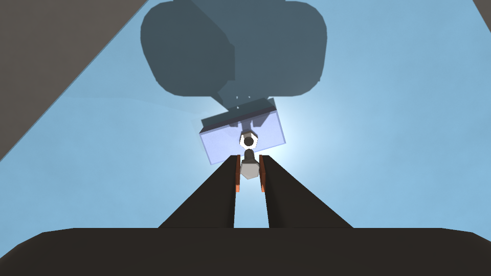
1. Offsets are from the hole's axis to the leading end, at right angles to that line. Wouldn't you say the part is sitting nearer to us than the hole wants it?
No
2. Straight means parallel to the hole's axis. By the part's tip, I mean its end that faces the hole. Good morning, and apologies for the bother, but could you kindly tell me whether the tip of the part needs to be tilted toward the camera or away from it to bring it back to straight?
Toward
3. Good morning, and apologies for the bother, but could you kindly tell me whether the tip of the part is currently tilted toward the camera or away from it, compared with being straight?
Away
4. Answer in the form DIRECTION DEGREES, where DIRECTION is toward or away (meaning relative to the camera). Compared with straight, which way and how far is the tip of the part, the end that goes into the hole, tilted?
away 5
